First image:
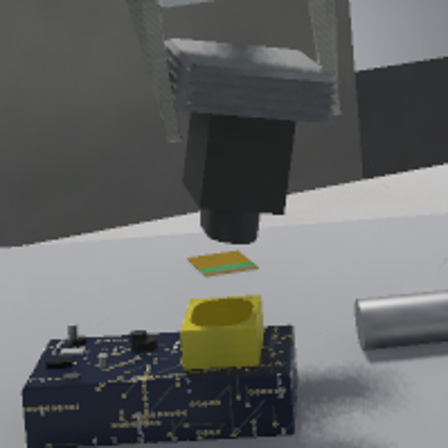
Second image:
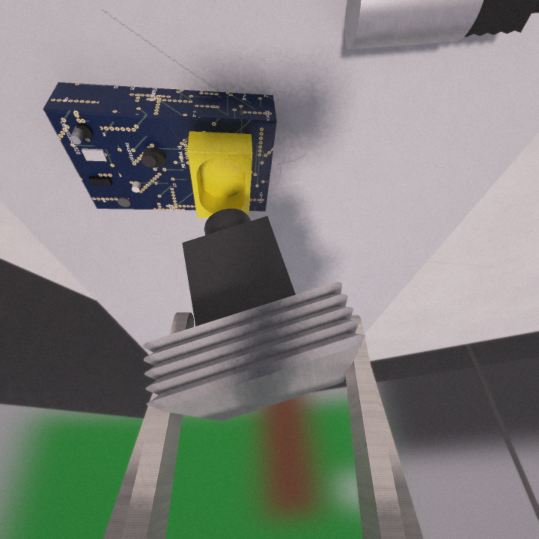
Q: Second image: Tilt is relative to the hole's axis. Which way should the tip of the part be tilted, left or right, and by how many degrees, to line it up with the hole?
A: Right, 12 degrees
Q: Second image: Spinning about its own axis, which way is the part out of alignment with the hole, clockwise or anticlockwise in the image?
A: It's out anticlockwise.
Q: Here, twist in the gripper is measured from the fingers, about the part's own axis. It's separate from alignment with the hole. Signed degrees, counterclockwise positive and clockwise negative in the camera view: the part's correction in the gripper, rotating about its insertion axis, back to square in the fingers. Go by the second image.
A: -9°
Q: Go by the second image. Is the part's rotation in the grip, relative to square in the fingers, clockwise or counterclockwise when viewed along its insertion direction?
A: Counterclockwise
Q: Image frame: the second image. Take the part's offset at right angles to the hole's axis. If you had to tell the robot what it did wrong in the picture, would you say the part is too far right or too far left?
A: I'd say it's too far right.
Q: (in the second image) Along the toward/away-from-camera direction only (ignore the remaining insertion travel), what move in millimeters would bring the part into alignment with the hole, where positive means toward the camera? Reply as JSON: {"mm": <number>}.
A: {"mm": -2}
